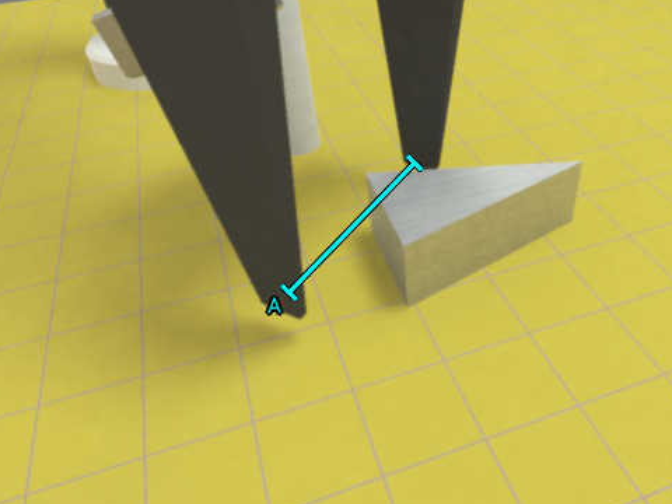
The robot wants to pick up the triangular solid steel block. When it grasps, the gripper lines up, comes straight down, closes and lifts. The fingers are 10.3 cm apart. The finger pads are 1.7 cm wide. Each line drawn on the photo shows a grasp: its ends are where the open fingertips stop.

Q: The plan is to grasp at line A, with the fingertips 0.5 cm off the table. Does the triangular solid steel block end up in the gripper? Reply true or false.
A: false
